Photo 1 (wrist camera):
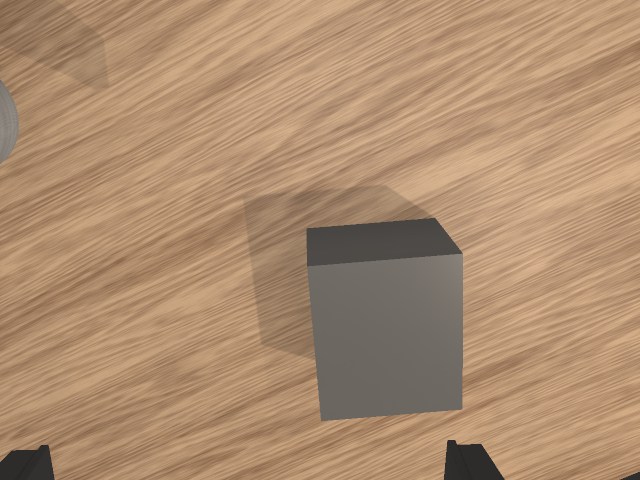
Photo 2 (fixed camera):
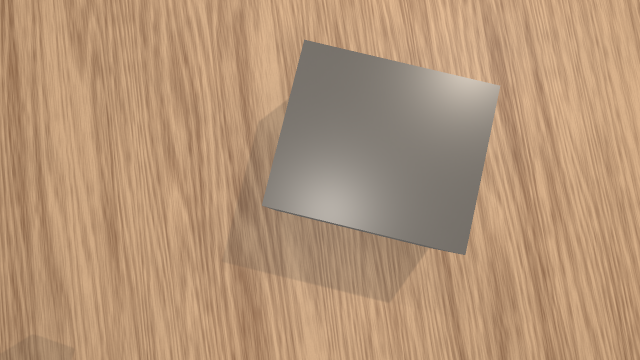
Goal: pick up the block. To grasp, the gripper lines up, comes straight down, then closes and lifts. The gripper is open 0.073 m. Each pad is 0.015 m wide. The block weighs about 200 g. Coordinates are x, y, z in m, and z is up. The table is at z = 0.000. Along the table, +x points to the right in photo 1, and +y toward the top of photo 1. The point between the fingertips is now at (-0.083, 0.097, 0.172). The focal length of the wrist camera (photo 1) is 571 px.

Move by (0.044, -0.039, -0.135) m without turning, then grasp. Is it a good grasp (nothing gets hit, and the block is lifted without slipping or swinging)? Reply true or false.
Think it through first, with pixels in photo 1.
Open fingertips: (299, 326) and (465, 325)
Their height above the table: 0.037 m
Way in: clear.
The fingers overlap it by 0.013 m from their tips.
Width at the pads: 0.062 m
Once gripped, the pads press on it about 5° from head-on.
Weight: about 200 g
Center of mass: (380, 314), 0.000 m horizontally from the middle of where it's gripped
The pads can hold that.
Answer: true

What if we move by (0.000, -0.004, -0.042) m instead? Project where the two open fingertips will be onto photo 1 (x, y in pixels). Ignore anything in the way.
(124, 374) and (405, 371)
